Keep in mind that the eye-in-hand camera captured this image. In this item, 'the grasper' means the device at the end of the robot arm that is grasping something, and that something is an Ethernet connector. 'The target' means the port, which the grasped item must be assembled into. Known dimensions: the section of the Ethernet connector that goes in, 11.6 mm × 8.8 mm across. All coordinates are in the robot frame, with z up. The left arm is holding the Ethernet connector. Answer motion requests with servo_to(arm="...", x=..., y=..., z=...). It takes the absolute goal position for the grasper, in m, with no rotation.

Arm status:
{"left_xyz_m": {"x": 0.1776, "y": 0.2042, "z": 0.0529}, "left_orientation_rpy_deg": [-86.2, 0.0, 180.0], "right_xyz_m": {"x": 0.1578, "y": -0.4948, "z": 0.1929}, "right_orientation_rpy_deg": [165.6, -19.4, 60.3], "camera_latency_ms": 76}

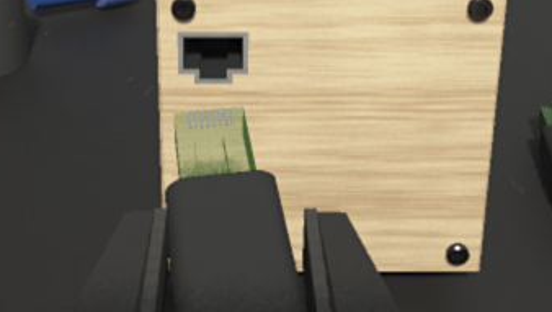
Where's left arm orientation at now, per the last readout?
[-86.2, 0.0, 180.0]
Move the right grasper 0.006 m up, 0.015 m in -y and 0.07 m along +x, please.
servo_to(arm="right", x=0.2278, y=-0.5098, z=0.1989)
